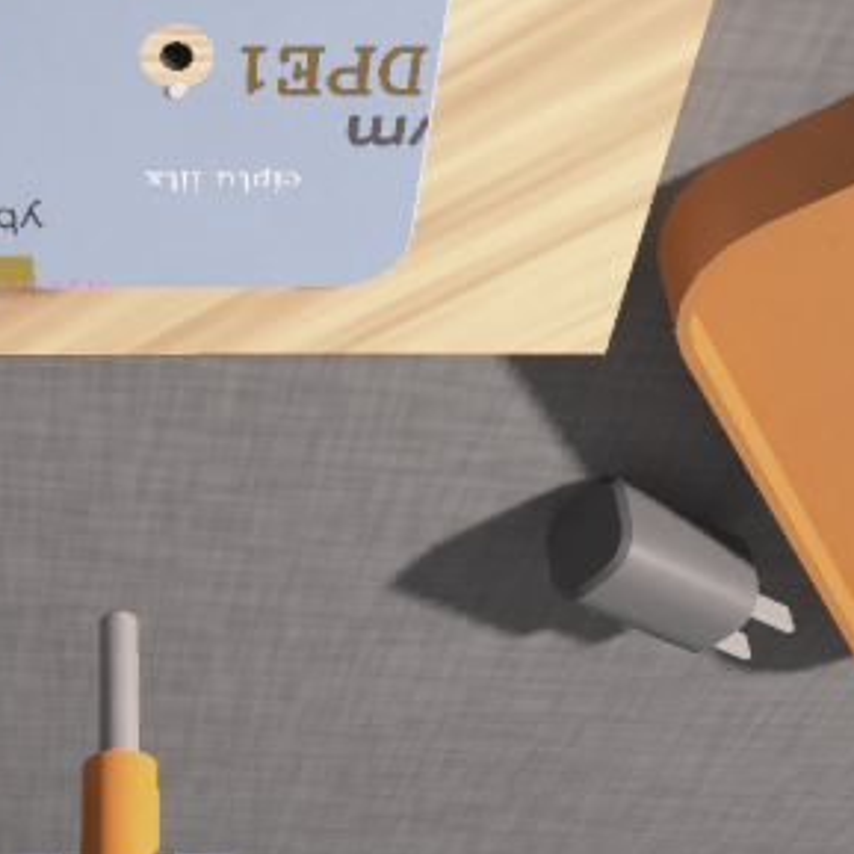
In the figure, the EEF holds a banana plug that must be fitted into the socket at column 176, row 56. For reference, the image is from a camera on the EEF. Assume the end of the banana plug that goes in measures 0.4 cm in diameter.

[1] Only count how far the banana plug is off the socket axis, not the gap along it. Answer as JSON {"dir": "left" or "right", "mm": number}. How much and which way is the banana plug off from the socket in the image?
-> {"dir": "left", "mm": 7.0}
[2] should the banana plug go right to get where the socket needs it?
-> yes
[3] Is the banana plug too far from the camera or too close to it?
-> Too far from the camera, by 5.6 mm.
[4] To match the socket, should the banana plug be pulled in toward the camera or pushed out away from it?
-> Pulled in
